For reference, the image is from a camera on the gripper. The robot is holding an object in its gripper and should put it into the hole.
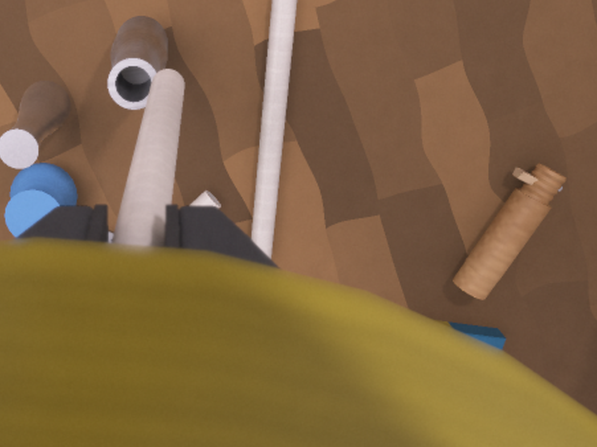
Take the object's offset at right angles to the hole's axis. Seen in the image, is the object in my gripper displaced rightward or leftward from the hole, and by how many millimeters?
Rightward, 11.3 mm
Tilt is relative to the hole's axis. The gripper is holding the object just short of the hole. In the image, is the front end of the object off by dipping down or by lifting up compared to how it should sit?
up
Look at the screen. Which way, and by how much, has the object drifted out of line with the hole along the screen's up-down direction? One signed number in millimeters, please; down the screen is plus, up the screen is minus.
-1.8 mm
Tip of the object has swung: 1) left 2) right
2
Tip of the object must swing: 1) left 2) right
1
